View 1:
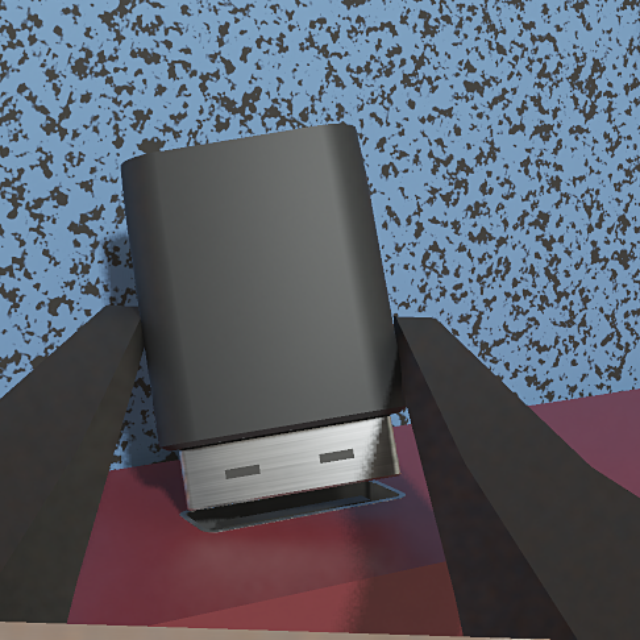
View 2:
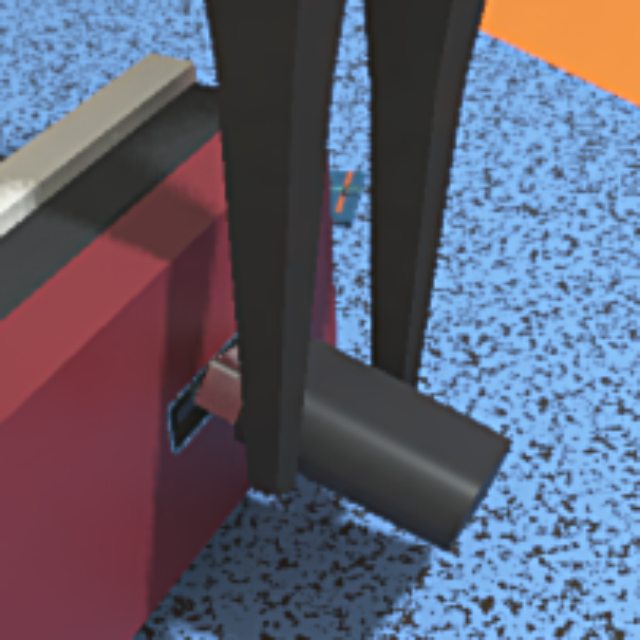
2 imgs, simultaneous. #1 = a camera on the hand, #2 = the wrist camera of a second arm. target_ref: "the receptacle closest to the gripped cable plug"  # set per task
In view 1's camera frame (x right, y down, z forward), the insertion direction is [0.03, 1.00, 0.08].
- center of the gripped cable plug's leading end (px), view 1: (294, 492)
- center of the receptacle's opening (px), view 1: (294, 504)
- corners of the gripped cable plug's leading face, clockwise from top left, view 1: (187, 511), (192, 508), (396, 473), (401, 475)
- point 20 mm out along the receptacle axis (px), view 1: (289, 344)
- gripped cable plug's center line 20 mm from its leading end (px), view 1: (268, 329)
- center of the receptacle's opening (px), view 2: (217, 381)
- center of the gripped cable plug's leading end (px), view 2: (234, 363)
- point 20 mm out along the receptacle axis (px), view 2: (331, 415)
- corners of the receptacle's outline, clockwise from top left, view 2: (256, 313), (260, 355), (174, 452), (168, 409)
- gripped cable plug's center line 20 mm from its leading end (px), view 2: (347, 423)
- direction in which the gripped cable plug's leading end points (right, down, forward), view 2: [-0.87, -0.46, 0.17]
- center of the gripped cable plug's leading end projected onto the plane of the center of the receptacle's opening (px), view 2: (220, 359)
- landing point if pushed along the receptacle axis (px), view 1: (295, 513)

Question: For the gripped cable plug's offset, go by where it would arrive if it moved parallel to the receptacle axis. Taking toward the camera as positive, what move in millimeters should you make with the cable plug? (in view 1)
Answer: -3.6 mm

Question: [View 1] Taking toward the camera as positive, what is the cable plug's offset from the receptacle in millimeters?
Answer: 3.6 mm

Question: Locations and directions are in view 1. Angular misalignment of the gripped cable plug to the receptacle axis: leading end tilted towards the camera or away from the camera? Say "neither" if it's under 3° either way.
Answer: towards

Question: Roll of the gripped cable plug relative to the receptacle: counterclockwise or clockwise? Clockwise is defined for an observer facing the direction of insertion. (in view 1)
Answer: clockwise

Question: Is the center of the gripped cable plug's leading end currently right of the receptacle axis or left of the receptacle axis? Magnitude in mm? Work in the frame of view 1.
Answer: 0.1 mm right

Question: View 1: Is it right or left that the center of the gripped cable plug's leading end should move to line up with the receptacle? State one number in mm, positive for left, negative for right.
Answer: 0.1

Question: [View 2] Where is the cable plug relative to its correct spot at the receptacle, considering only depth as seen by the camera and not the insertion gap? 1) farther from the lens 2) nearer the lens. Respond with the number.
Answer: 2

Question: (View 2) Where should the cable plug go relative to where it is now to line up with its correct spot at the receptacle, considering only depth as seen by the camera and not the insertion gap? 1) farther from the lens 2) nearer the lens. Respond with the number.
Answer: 1

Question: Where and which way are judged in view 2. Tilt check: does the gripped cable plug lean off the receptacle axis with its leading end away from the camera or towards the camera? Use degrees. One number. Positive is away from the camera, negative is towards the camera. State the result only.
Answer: -12

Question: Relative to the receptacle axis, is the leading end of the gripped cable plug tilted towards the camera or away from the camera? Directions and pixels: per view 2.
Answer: towards
